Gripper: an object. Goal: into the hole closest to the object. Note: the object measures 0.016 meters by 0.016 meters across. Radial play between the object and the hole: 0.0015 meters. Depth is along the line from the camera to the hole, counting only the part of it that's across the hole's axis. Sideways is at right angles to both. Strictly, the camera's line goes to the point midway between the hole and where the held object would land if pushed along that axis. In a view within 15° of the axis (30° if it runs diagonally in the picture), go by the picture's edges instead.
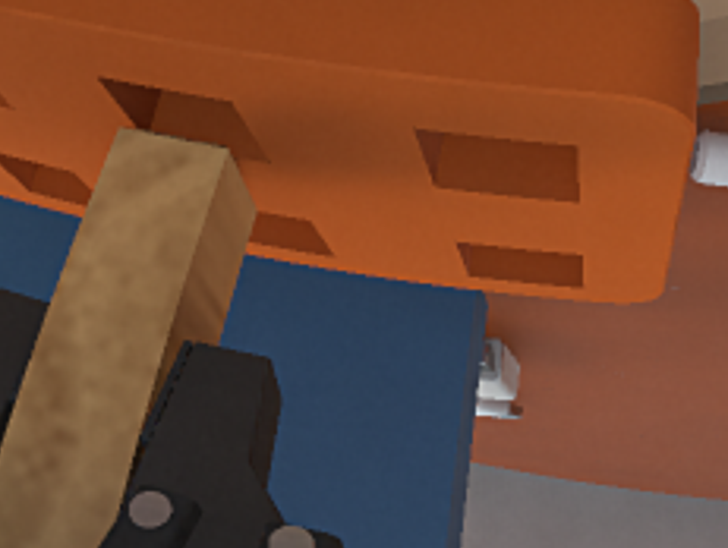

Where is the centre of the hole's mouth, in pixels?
[185, 122]
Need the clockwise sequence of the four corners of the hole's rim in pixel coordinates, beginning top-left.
[95, 75], [231, 101], [271, 163], [146, 140]
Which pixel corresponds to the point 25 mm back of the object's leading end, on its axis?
[136, 328]
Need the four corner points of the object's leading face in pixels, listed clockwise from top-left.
[129, 126], [225, 145], [251, 200], [160, 182]
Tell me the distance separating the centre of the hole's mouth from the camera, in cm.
14.4 cm
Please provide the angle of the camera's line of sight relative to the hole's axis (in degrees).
70 degrees
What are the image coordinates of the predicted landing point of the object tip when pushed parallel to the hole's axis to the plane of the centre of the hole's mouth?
[196, 146]
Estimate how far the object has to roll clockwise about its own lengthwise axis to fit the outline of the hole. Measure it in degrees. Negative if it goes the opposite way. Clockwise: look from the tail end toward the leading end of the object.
0
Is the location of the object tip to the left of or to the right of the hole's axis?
Right
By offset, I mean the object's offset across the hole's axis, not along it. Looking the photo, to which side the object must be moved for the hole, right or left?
Left
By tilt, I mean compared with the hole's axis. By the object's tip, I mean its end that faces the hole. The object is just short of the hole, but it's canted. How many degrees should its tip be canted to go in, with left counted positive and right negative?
+4°
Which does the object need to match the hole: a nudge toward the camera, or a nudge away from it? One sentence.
It needs a nudge toward the camera.
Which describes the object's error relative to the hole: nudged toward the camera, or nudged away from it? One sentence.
It's nudged away from the camera.
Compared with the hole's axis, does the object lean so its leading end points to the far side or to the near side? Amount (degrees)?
Far side, 8 degrees
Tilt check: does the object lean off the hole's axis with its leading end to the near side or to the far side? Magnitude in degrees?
Far side, 8 degrees
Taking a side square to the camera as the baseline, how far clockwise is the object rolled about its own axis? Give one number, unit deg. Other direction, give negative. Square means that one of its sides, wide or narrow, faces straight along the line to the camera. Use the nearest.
-26
